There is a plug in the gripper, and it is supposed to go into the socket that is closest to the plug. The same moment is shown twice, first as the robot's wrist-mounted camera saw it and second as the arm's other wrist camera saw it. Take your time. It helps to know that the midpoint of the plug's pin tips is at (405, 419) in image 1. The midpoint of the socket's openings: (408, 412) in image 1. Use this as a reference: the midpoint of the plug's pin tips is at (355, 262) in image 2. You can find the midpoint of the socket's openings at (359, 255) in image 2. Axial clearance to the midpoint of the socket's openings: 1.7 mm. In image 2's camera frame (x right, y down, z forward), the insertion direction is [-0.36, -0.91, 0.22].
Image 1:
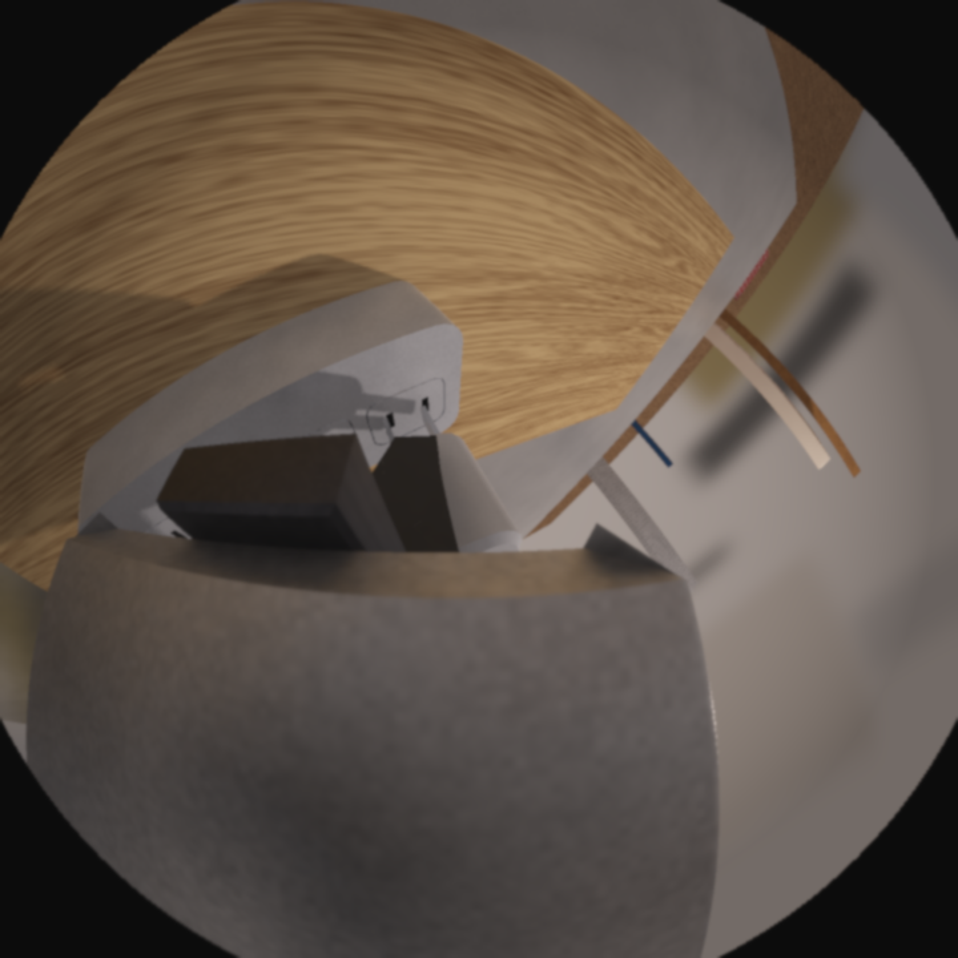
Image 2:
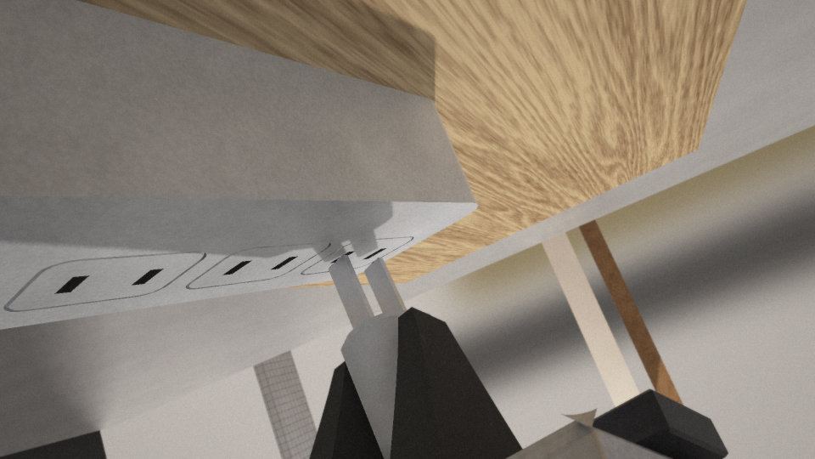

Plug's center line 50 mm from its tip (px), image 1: (467, 549)
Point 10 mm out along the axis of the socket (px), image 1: (422, 434)
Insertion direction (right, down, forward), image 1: [-0.54, -0.76, 0.35]
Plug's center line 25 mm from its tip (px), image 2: (394, 349)
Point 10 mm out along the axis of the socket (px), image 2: (372, 291)
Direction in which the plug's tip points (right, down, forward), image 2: [-0.41, -0.80, 0.44]
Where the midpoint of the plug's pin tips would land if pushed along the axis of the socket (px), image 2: (353, 256)
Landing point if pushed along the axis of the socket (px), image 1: (402, 415)
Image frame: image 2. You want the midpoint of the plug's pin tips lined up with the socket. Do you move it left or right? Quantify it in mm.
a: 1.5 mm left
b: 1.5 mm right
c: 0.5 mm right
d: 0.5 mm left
b
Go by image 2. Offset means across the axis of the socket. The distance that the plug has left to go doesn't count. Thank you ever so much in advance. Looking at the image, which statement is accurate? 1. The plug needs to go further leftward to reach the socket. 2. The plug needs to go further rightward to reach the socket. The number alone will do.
2
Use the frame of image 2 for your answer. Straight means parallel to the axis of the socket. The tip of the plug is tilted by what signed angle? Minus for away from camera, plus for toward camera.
-14°
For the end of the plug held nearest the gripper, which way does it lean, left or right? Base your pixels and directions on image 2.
right
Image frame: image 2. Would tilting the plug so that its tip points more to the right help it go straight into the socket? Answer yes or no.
yes
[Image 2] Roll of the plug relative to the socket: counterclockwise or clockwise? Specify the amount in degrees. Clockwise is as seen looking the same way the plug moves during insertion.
0 degrees
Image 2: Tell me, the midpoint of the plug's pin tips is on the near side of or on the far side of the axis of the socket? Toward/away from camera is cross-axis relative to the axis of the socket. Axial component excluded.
Near side
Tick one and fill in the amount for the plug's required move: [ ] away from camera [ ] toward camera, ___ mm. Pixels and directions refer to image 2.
Away from camera, 1.4 mm
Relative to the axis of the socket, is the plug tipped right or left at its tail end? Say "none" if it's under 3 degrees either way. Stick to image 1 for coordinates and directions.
Left
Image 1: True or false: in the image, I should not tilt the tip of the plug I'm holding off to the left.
False
